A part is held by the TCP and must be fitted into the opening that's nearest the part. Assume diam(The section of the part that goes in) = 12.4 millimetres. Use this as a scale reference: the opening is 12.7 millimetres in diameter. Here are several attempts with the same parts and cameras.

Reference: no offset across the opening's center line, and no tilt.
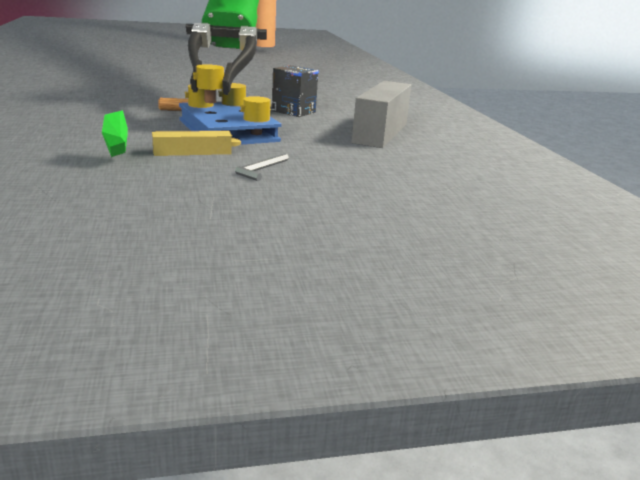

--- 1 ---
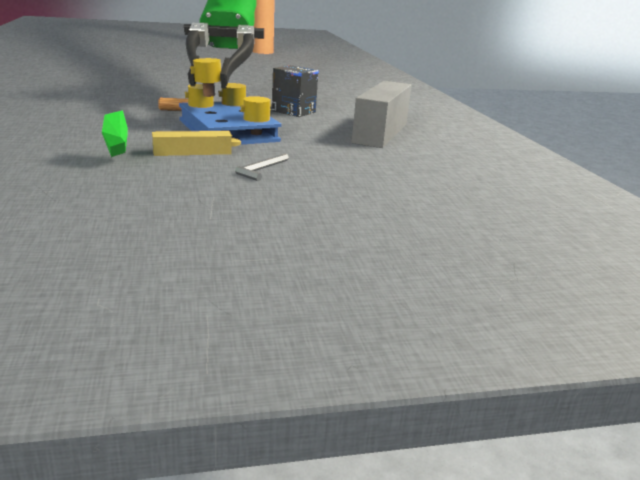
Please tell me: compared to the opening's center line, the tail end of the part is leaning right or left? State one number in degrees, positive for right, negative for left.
-3.2
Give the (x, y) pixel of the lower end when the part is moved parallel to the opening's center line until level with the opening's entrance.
(209,111)
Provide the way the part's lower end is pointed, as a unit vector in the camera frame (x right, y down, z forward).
[-0.01, 0.90, 0.43]
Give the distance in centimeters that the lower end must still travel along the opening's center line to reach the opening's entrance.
1.72 cm

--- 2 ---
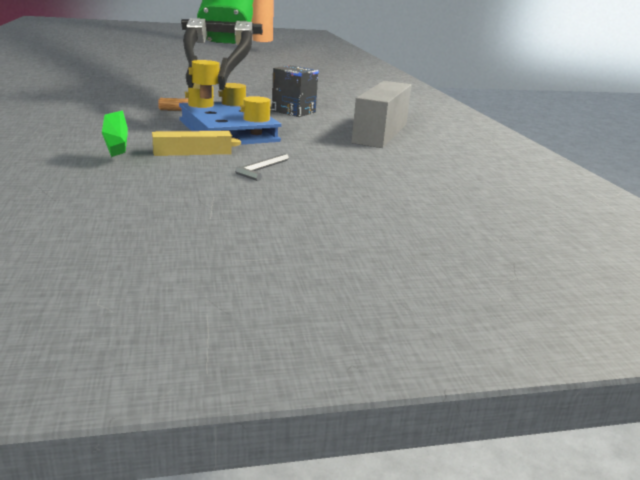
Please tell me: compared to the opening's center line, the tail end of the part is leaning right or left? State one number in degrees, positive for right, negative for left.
+0.7
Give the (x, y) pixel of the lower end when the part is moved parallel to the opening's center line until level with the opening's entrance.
(206,112)
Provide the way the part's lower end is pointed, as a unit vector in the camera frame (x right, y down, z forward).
[-0.08, 0.91, 0.42]
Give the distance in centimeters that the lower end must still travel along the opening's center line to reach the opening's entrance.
1.54 cm

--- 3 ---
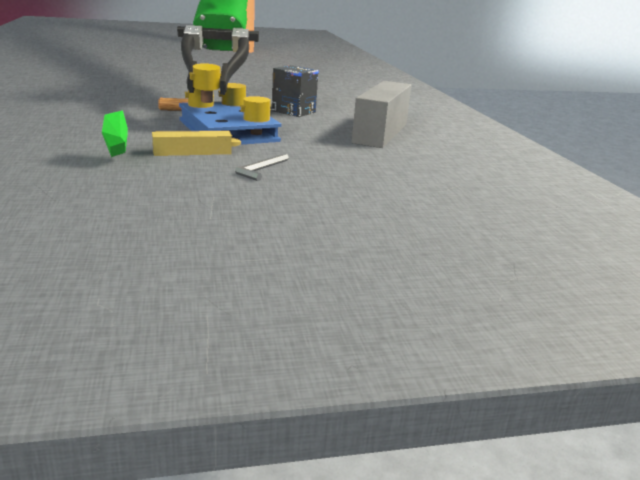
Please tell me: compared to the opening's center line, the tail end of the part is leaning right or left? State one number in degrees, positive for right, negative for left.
+0.1
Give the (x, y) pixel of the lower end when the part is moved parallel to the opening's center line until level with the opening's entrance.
(207,112)
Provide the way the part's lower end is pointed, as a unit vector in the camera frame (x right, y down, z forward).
[-0.08, 0.87, 0.49]
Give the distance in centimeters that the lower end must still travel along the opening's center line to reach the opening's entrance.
1.15 cm

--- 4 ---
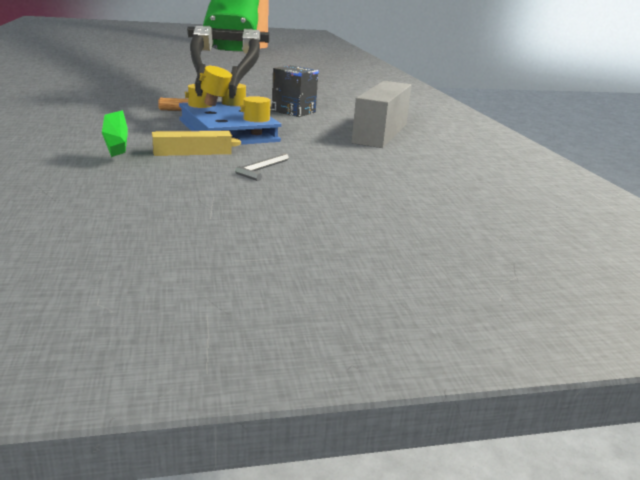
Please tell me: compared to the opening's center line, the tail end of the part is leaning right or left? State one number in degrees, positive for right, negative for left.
+14.3
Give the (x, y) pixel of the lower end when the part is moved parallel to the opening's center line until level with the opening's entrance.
(210,113)
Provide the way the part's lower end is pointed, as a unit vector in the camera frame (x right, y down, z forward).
[-0.33, 0.80, 0.50]
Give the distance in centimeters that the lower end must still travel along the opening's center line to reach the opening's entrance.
1.01 cm

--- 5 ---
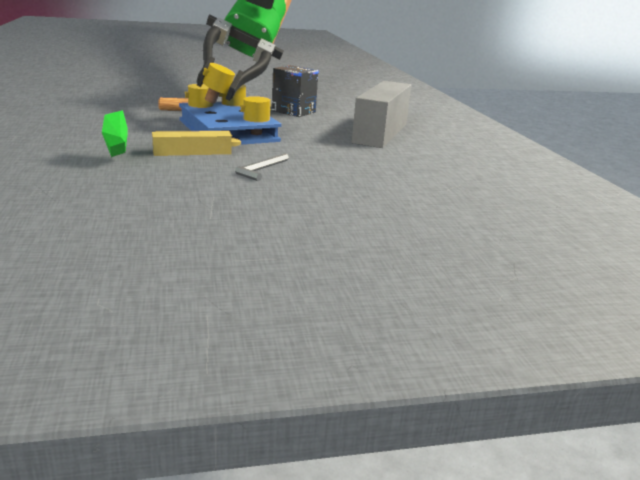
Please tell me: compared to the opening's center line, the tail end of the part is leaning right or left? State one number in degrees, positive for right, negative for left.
+21.1
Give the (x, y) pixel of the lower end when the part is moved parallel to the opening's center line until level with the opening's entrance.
(210,113)
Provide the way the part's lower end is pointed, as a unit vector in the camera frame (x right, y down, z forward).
[-0.43, 0.82, 0.38]
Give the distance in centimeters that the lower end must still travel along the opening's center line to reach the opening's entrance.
1.28 cm

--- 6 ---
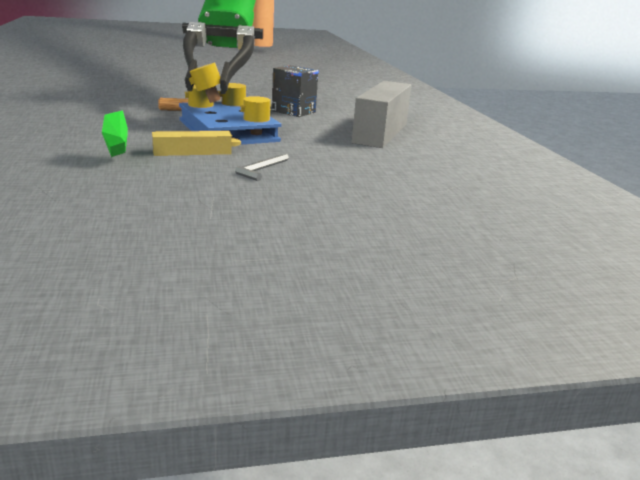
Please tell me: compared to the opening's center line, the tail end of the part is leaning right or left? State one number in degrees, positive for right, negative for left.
-20.9
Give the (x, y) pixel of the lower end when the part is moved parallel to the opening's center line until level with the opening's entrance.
(215,113)
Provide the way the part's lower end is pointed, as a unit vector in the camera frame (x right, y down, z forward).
[0.30, 0.88, 0.37]
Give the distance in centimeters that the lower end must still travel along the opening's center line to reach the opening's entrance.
1.28 cm

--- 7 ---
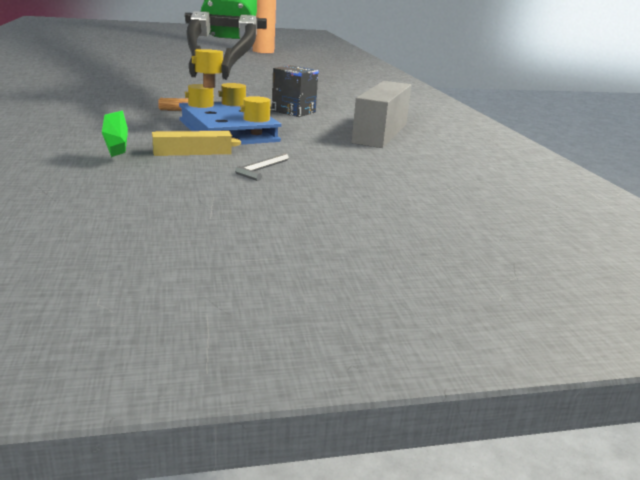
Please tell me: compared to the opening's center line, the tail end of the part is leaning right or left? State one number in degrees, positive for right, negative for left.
+0.5
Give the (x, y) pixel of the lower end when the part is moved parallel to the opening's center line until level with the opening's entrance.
(209,113)
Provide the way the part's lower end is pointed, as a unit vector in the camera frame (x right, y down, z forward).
[-0.07, 0.92, 0.38]
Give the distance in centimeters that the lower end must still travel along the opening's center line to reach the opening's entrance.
2.77 cm
